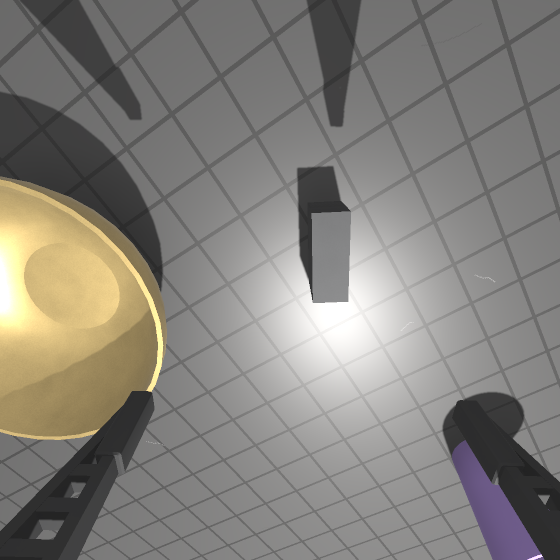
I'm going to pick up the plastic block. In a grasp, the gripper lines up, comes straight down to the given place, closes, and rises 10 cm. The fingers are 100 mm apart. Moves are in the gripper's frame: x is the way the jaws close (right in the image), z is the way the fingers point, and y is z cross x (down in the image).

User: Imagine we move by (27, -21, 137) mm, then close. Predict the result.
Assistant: It's held firmly, and lifts cleanly.
